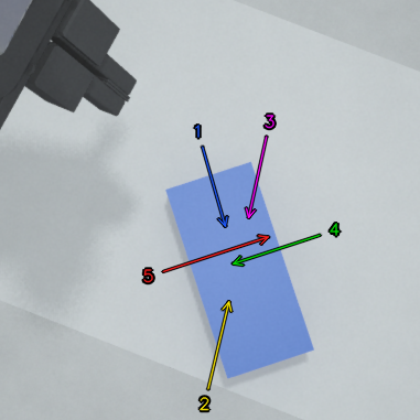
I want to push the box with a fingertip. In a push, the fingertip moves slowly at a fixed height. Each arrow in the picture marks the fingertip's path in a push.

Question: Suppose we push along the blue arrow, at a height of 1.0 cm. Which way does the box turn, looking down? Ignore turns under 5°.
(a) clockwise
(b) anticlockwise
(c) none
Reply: c
